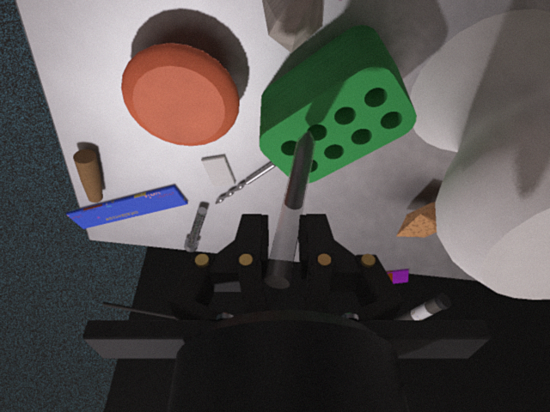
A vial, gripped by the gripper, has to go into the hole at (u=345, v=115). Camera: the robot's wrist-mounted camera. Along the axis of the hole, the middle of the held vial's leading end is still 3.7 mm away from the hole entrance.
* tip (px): (308, 132)
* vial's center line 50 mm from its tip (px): (292, 207)
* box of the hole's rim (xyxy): [334, 106, 356, 124]
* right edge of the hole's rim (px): (356, 114)
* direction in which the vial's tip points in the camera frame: [0.19, -0.75, 0.63]
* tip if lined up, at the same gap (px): (345, 120)
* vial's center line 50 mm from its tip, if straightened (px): (315, 208)
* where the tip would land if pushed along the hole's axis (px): (308, 127)
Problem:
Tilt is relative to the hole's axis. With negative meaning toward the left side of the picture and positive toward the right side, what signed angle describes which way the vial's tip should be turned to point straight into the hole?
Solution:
-10.6°
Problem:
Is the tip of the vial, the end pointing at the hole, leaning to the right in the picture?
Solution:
Yes
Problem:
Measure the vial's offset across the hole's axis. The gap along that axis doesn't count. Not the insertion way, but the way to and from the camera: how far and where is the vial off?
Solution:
3.4 mm too far from the camera
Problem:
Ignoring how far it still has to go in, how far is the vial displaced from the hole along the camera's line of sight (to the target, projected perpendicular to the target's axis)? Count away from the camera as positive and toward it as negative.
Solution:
+3.4 mm
